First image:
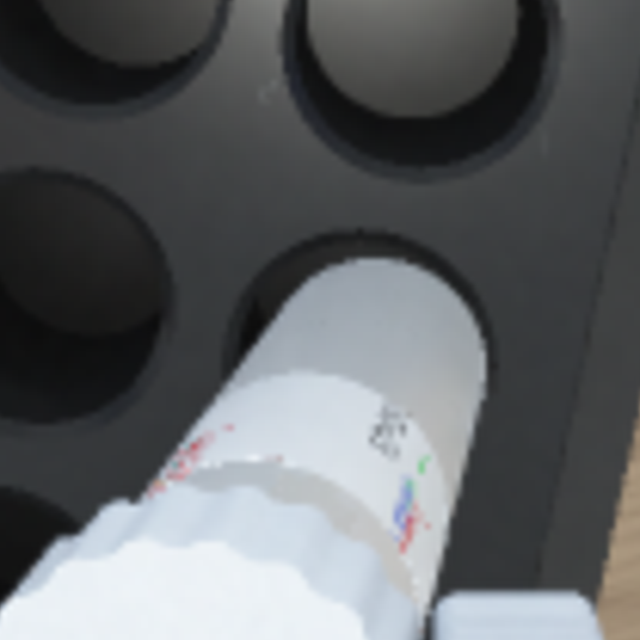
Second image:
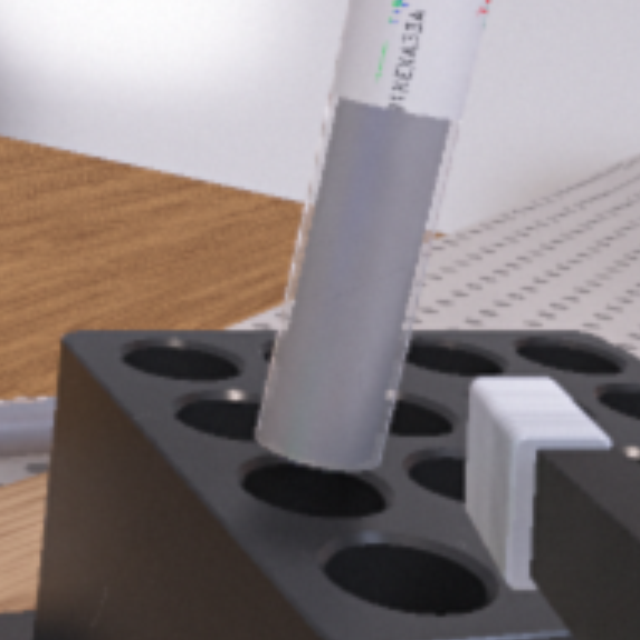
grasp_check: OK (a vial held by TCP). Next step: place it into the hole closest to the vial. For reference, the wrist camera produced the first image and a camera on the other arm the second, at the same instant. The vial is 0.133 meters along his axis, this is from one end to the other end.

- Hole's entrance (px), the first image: (359, 366)
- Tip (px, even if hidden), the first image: (376, 365)
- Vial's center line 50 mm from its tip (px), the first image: (327, 469)
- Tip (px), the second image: (316, 451)
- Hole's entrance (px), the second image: (314, 484)
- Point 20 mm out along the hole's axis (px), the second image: (329, 385)
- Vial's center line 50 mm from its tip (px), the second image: (375, 192)
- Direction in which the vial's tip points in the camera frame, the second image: [-0.19, 0.95, 0.23]
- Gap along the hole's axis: 0.74 cm
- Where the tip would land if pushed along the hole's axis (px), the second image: (311, 488)
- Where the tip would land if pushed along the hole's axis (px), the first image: (376, 353)
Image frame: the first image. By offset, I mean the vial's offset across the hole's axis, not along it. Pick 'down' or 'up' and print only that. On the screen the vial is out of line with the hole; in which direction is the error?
up
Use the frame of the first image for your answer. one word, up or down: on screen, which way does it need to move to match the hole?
down
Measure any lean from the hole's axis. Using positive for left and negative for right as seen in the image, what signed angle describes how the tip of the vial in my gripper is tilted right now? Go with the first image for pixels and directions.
-5°
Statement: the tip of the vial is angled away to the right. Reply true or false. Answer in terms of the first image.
true
